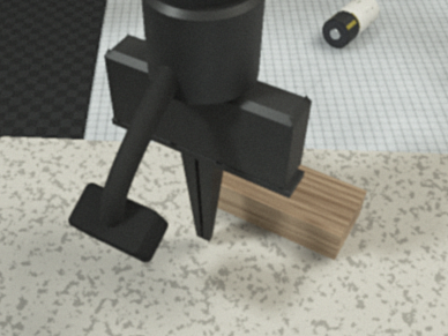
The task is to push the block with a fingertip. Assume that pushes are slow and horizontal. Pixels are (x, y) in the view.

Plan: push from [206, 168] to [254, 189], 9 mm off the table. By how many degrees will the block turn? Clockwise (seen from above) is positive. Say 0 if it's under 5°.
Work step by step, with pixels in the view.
In the view, it goes mostly right.
The center of mass is at [286, 198].
The push's line passes through the center of mass.
Pushing right, through the center of mass, slides it with almost no turn.
Answer: 0
